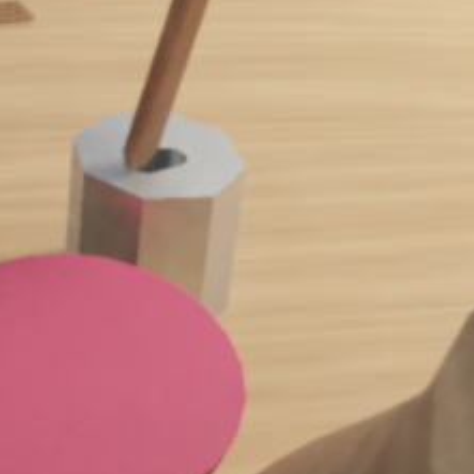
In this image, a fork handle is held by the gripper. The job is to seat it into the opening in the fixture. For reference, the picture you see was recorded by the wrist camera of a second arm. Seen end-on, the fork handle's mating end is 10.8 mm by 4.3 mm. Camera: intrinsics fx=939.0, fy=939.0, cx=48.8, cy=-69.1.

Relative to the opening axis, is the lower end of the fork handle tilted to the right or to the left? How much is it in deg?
left, 11°
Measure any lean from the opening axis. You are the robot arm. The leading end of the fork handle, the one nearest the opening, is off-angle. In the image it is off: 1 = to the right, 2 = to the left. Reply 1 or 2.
2
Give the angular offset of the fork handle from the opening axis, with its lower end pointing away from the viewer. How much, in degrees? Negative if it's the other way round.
2
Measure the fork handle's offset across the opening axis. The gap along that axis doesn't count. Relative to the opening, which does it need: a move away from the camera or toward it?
away
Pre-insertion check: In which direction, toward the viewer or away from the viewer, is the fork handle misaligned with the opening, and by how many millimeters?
Toward the viewer, 3.6 mm
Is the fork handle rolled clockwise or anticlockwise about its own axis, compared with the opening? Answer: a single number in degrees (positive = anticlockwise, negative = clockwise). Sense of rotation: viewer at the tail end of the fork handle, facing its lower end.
18
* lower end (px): (135, 163)
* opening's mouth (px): (157, 160)
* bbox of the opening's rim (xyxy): [127, 147, 187, 173]
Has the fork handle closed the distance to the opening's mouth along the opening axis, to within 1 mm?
yes
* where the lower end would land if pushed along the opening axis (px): (135, 165)
